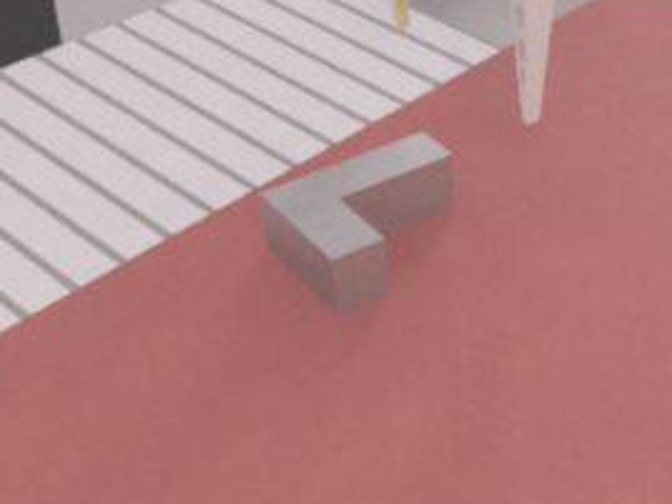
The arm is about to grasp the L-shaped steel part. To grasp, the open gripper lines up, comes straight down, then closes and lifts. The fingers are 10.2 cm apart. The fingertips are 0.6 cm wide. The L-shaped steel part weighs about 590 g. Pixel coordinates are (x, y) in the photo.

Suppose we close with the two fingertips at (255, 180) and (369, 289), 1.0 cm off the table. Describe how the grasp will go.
It's held firmly, and lifts cleanly.
